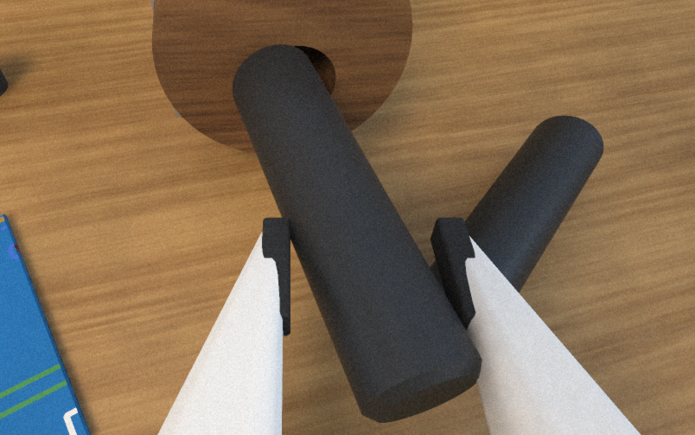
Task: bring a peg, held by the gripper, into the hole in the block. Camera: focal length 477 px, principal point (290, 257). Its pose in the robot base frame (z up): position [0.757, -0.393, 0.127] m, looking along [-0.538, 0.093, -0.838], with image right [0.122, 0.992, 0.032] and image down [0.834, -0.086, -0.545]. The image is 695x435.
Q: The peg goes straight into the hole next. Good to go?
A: Not yet. Swing the peg's tail end 11 degrees to the left, pivoting on its tip. Shift the peg 6.4 mm to the right and 5.1 mm away from the viewer. Then push it straight in.
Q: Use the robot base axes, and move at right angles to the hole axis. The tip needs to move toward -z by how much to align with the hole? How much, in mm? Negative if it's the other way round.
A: 4.0
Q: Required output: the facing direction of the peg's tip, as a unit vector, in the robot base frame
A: [-0.98, -0.20, -0.01]
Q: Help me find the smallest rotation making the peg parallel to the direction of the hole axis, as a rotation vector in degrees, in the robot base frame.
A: [0, 1, -11]
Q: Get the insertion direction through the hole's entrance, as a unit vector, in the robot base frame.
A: [-1.00, 0.00, 0.00]
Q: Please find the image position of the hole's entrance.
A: (295, 83)
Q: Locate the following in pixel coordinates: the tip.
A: (271, 79)
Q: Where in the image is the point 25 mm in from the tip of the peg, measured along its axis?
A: (300, 139)
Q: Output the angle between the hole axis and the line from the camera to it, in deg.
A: 38
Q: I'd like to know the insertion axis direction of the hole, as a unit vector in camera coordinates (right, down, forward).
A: [-0.12, -0.83, 0.54]
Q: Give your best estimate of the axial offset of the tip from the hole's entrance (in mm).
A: 3.0
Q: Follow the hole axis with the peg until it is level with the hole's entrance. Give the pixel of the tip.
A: (270, 73)
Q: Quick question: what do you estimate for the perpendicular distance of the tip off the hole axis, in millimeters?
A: 8.2
